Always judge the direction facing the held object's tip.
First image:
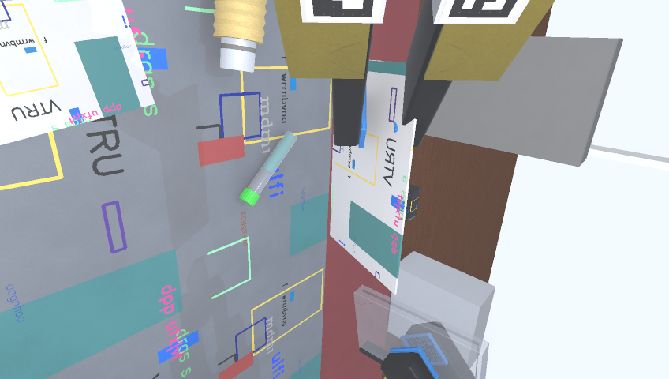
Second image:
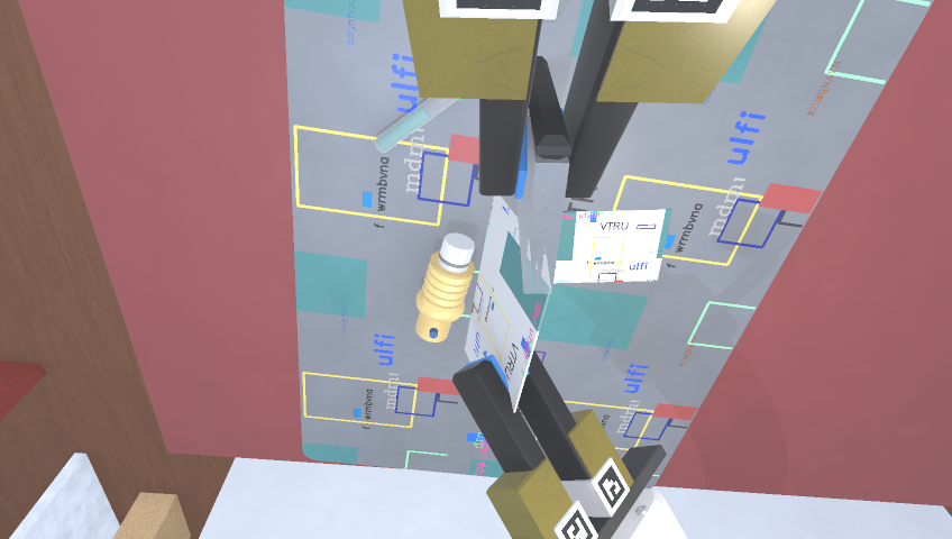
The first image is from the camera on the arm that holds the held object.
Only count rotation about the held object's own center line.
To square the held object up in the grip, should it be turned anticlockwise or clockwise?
Anticlockwise
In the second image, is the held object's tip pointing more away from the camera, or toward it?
Toward
